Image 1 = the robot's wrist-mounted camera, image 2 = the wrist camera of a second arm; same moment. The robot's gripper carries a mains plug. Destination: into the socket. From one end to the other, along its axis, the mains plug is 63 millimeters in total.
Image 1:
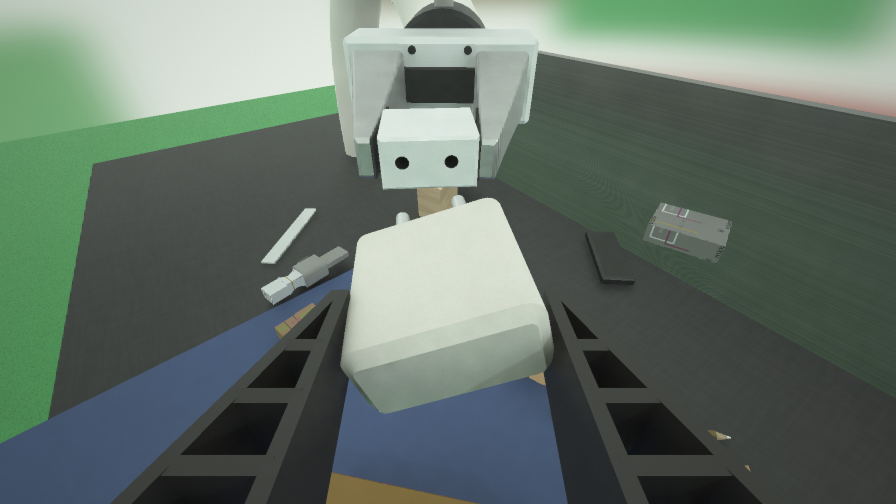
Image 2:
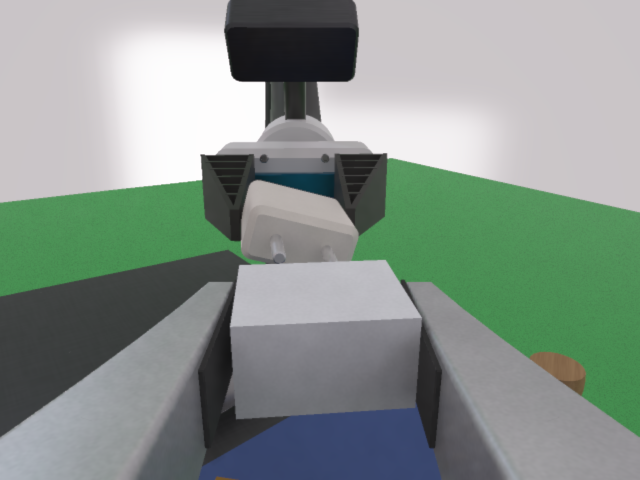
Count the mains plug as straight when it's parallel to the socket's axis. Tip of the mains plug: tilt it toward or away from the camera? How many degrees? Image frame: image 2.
Toward, 2°
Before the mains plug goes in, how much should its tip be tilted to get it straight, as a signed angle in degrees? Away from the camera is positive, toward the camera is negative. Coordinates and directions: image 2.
-2°
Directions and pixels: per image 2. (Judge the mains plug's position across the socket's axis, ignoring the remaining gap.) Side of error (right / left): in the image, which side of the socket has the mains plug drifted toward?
Left
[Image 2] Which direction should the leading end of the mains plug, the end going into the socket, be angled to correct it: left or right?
left
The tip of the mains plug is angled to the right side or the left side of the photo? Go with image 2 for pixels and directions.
It is angled to the right side.
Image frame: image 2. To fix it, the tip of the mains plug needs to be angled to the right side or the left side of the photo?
It needs to be angled to the left side.
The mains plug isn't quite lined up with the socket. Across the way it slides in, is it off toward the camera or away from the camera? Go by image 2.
away
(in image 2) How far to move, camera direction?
2.6 mm toward the camera.
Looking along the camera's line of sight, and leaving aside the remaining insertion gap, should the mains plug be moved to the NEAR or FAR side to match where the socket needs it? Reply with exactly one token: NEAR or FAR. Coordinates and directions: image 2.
NEAR
